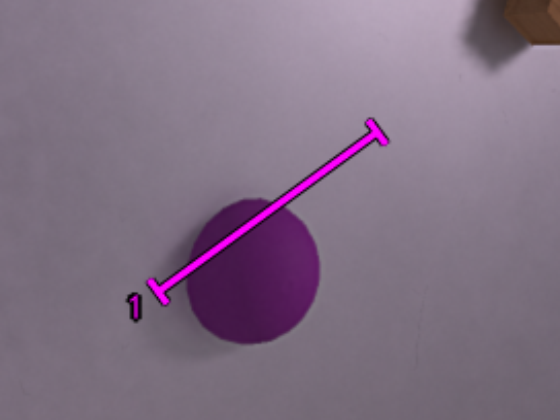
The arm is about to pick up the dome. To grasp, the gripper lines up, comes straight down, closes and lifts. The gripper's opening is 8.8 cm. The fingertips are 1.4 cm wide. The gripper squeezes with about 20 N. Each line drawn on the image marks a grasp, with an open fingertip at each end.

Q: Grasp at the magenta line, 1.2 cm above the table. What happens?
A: It slips out as the fingers close.
